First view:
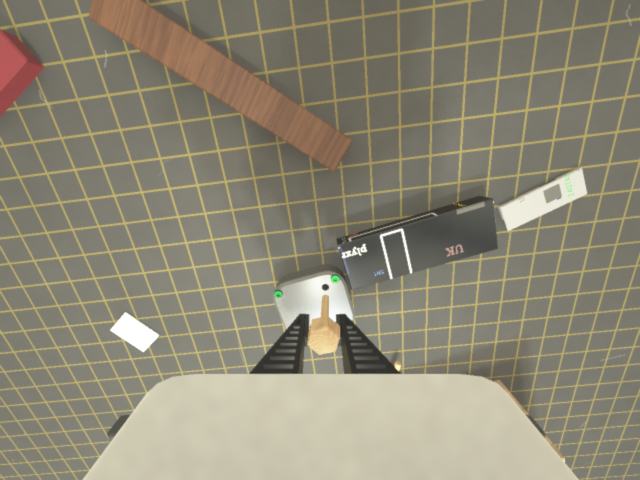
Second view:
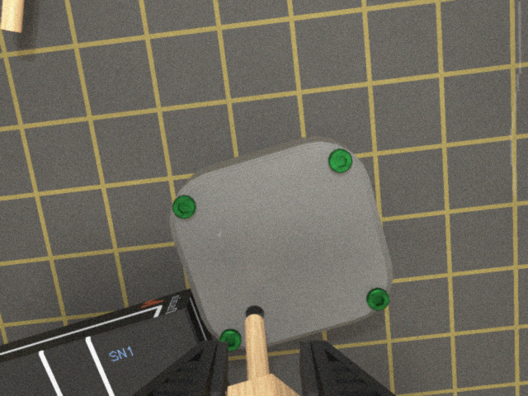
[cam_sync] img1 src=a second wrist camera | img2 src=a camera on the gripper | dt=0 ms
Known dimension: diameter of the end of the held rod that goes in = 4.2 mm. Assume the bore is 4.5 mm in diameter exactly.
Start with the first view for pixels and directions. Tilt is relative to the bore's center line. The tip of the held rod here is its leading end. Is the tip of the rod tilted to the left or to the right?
The tip is tilted to the right.

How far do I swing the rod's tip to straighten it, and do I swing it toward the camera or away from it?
3°, toward the camera

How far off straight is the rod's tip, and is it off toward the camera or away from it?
3°, away from the camera

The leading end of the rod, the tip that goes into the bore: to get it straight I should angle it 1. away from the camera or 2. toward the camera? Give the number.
2

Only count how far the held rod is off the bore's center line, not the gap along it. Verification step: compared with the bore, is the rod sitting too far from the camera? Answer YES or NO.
YES

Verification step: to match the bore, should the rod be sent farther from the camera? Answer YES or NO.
NO

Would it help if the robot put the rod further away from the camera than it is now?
No
